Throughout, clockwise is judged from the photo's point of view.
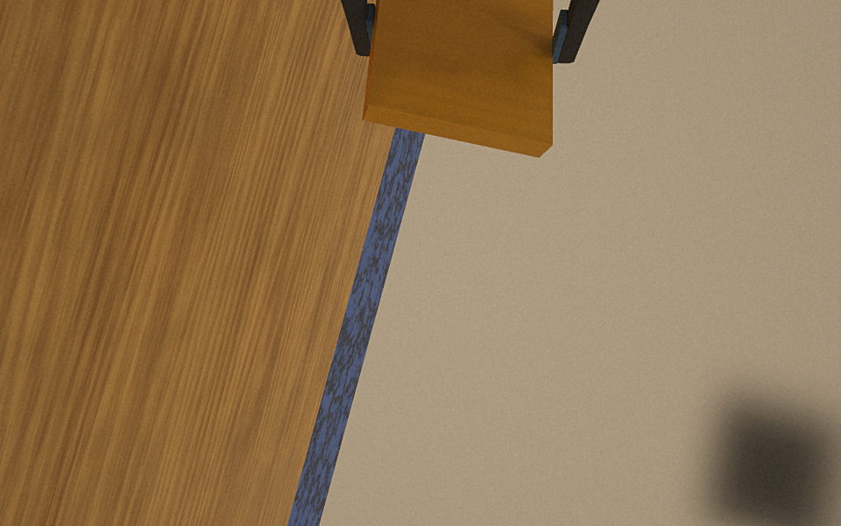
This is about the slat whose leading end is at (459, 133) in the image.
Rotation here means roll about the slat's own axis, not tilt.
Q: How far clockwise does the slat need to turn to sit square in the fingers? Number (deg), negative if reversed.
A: -18
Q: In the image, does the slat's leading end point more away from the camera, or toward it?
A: toward
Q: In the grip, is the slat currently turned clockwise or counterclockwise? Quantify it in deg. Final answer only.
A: clockwise, 18°
